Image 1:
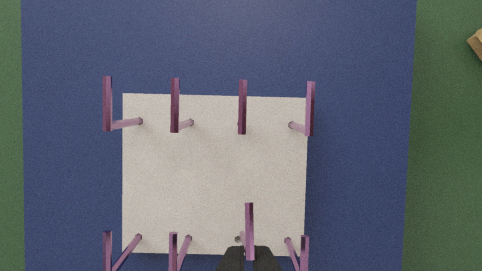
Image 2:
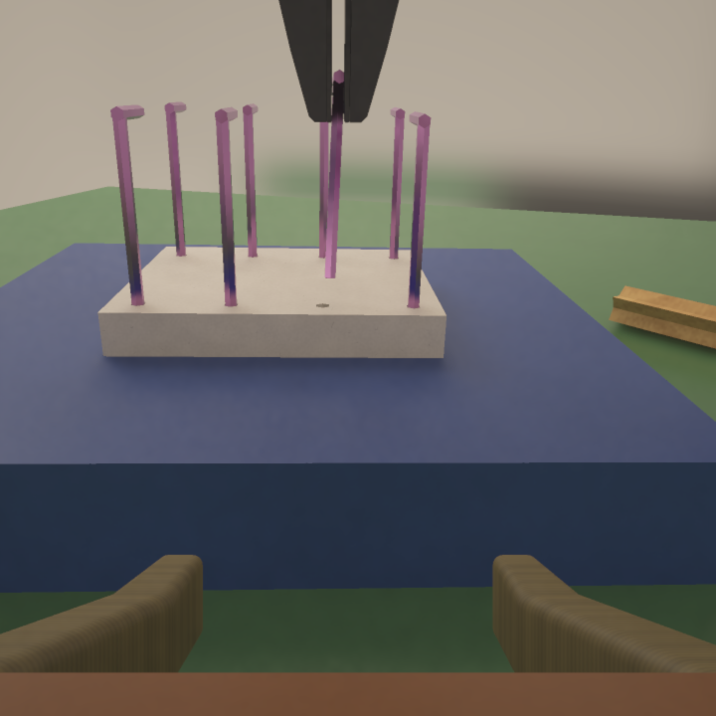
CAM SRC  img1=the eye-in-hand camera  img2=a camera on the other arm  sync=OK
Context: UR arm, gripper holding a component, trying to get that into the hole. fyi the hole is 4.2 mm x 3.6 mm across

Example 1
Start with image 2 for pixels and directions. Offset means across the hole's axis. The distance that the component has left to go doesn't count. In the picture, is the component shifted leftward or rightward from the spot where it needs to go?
It's shifted rightward.
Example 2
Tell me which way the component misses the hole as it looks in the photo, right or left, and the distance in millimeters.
Right, 2 millimeters
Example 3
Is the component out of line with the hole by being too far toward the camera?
No
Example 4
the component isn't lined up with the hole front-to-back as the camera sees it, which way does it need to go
forward, toward the camera
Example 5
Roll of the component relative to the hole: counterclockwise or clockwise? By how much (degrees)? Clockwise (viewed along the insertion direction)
Hard to tell from this view: probably between 4° clockwise and 31° counterclockwise. I'd look again from closer, or from another side.
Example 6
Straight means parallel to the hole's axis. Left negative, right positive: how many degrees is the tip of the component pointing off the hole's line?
-2°
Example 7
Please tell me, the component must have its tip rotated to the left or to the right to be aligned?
To the right.
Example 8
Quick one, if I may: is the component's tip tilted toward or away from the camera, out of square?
Toward
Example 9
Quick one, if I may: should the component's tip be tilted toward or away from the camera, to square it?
Away
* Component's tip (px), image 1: [242, 233]
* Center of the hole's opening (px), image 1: [238, 239]
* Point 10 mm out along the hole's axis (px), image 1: [238, 246]
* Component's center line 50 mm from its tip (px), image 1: [249, 252]
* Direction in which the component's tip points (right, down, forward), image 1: [-0.05, 0.10, 0.99]
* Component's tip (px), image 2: [330, 278]
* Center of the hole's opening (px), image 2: [322, 305]
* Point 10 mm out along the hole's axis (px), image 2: [323, 270]
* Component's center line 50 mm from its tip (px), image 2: [338, 92]
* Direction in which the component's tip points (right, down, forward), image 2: [-0.05, 0.98, 0.19]
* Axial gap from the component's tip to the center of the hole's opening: 7 mm
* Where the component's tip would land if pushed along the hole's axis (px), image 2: [329, 300]
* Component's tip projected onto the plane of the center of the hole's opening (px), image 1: [242, 229]
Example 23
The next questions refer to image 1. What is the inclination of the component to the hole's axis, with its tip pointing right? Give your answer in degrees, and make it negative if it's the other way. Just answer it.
-3
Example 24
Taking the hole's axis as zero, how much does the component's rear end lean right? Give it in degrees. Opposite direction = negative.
3
